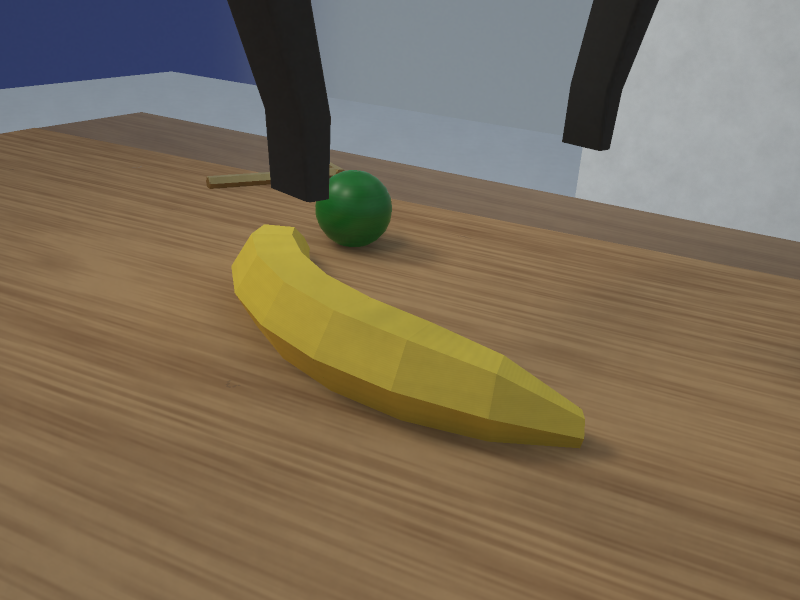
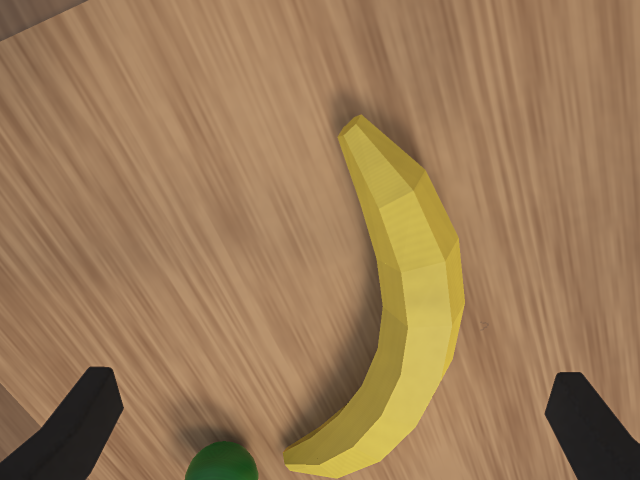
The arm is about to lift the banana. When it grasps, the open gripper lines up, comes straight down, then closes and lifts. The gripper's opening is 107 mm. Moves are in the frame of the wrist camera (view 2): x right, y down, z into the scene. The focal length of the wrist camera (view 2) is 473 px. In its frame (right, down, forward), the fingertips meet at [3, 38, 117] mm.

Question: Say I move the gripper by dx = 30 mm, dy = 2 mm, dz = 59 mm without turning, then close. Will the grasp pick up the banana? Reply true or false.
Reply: true

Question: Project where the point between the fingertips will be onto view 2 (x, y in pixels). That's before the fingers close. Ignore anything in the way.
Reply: [409, 346]

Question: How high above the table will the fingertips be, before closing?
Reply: 9 mm
